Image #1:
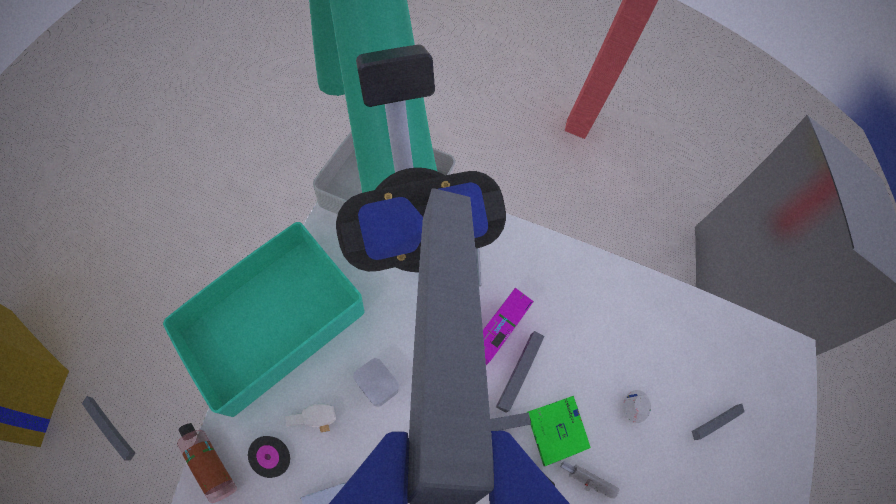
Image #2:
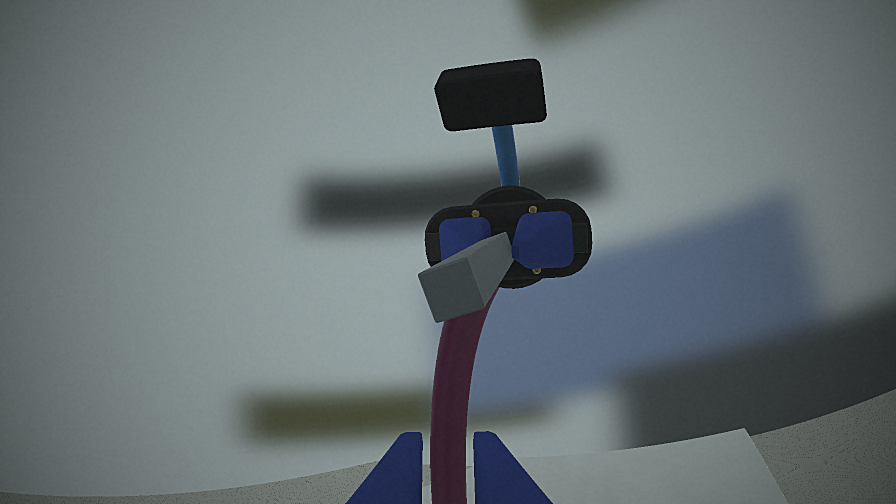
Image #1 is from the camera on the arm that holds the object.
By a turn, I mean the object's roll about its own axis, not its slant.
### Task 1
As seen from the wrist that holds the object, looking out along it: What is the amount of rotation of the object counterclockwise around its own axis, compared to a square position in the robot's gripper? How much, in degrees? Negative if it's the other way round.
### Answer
-15.9
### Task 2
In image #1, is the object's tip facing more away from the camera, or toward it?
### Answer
Away
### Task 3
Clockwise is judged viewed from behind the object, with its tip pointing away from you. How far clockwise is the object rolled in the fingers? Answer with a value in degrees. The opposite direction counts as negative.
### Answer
+15.9
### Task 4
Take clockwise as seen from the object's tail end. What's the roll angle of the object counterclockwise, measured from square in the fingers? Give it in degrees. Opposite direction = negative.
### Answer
-15.9
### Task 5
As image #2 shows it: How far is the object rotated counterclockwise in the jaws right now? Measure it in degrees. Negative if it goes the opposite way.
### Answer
+15.9
